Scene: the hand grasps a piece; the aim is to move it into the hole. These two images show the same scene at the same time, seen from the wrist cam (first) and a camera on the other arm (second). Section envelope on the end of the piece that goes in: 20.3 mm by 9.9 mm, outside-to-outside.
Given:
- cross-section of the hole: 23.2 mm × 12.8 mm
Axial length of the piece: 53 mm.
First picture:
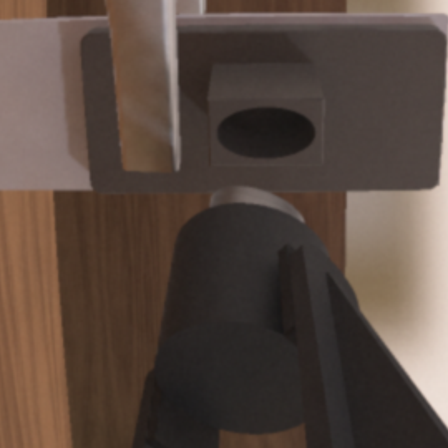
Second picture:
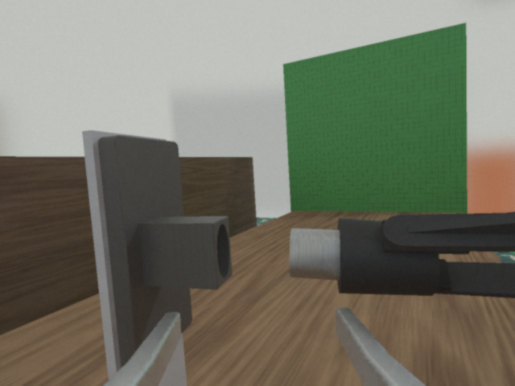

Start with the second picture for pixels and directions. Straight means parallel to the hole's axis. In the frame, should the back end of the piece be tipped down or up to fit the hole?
up
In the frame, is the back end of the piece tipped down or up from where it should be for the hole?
down
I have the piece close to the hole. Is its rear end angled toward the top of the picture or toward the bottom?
Bottom
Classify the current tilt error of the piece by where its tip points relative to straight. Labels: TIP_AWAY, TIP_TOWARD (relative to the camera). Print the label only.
TIP_TOWARD
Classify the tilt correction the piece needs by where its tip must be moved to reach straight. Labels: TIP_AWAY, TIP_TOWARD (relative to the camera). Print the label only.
TIP_AWAY
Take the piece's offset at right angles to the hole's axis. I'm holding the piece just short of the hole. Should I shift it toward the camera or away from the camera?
I should shift it toward the camera.
